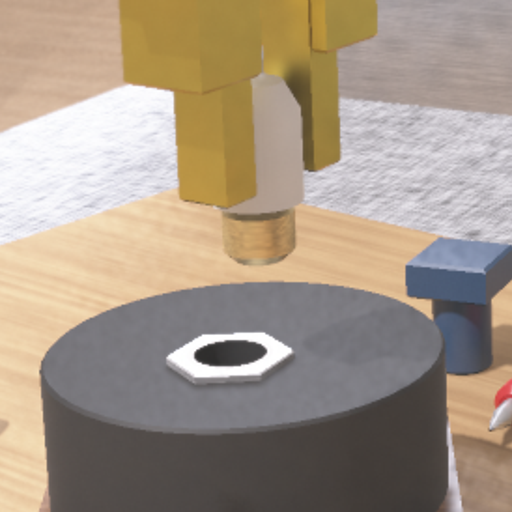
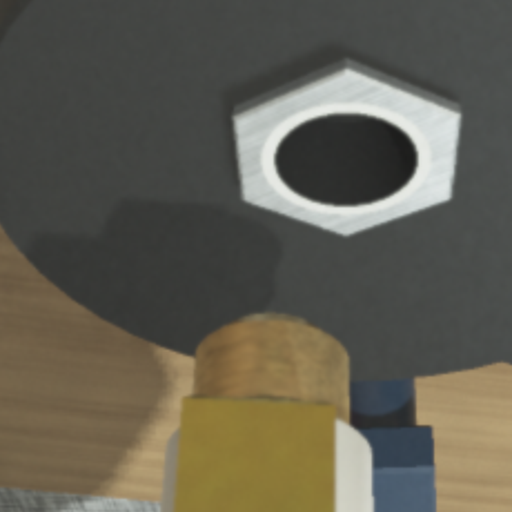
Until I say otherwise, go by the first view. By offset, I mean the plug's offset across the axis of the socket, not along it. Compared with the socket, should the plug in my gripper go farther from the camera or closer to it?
It should go farther from the camera.
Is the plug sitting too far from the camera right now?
No
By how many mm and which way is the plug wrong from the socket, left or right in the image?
8 mm right
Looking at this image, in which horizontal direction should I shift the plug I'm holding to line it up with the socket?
To the left.
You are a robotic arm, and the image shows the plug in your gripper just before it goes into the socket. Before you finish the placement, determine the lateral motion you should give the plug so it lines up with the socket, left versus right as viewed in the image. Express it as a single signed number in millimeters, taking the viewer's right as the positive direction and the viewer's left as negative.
-8 mm
